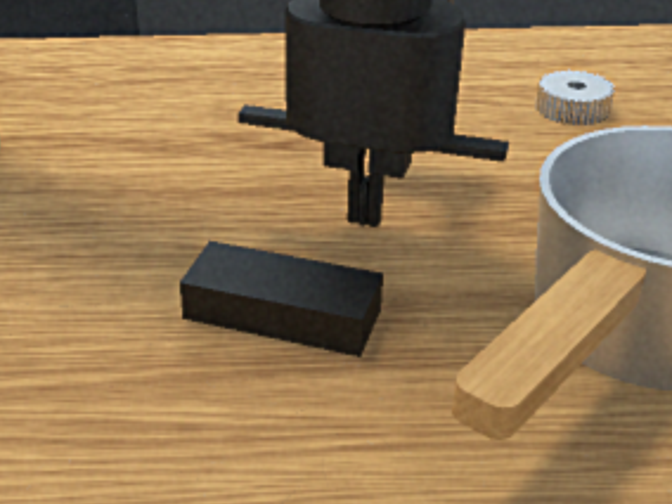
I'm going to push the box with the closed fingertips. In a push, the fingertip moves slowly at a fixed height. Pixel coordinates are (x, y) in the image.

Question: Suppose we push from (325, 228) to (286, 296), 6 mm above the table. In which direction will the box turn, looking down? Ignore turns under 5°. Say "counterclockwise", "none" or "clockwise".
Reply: none
